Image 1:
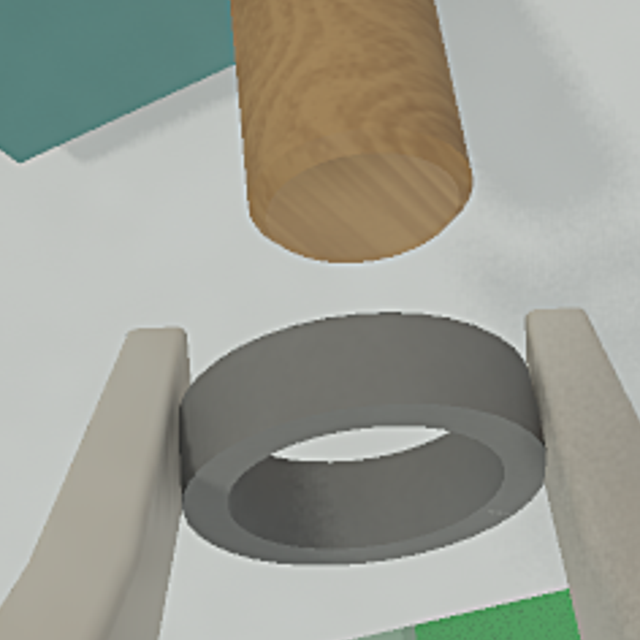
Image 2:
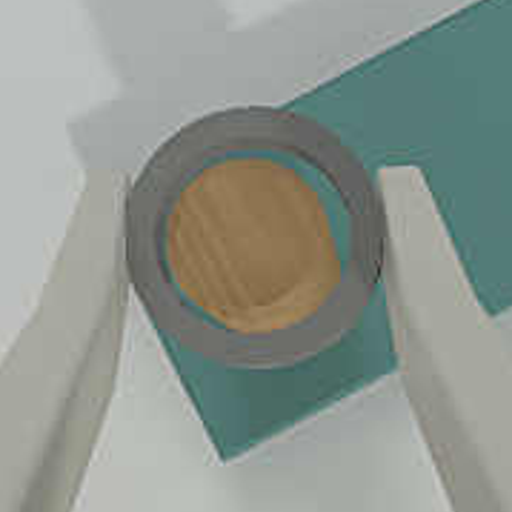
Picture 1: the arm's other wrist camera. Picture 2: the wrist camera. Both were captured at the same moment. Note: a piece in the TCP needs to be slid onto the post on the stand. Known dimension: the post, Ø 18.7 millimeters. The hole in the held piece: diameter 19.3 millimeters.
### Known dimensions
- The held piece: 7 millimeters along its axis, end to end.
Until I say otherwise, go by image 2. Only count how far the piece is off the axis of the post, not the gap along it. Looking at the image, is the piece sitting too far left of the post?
No
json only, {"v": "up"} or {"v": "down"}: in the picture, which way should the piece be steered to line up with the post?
{"v": "up"}
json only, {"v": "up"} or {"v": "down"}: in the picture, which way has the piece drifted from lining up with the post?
{"v": "down"}
